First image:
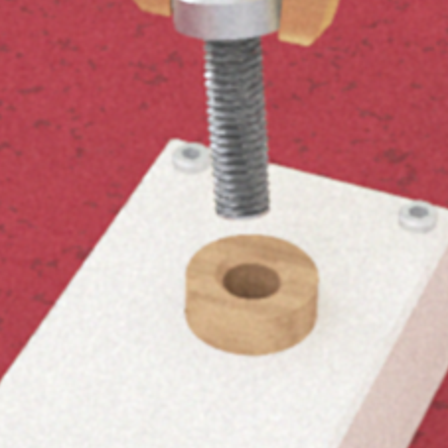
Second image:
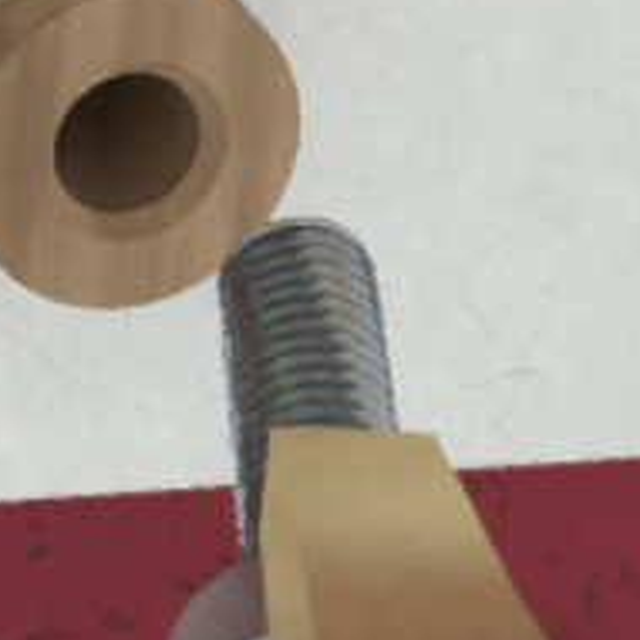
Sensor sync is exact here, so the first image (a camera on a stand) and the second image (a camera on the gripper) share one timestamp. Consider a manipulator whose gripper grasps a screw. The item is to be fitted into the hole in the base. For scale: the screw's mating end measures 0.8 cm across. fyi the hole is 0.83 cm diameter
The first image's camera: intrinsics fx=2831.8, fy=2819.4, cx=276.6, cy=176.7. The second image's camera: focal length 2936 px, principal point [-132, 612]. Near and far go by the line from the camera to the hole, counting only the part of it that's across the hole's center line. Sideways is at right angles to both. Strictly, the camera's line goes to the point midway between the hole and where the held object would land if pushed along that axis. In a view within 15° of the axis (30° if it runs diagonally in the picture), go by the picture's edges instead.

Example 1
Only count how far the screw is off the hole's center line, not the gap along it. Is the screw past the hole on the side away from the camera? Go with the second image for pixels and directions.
Yes

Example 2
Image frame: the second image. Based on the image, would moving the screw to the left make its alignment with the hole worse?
No

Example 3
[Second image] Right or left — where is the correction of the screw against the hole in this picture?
Left

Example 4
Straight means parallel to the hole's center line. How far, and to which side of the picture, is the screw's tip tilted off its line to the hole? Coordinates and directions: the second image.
18° to the right
